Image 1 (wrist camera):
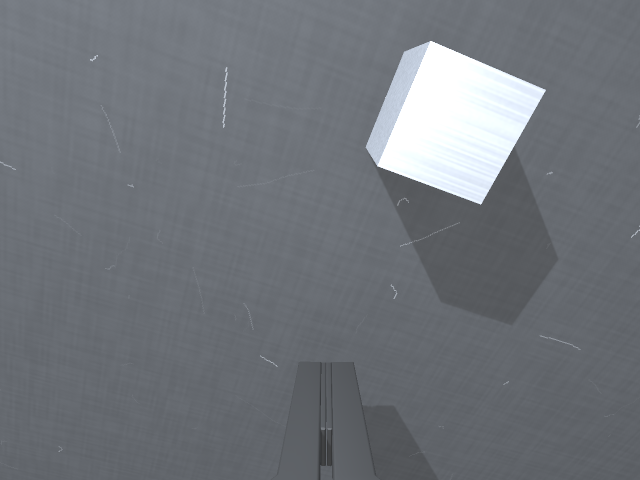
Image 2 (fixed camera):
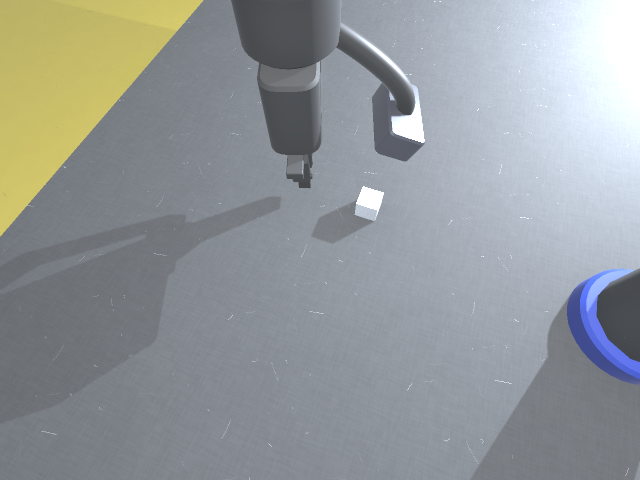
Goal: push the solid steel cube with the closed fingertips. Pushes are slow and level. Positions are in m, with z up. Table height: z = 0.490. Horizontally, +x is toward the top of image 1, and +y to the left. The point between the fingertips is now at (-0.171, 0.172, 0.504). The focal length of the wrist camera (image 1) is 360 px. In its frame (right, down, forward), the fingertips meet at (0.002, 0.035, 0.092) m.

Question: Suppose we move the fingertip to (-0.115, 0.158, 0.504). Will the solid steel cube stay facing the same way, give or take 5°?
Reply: No

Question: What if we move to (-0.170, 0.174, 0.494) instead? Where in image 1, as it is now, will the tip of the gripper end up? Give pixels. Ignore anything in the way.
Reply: (319, 347)
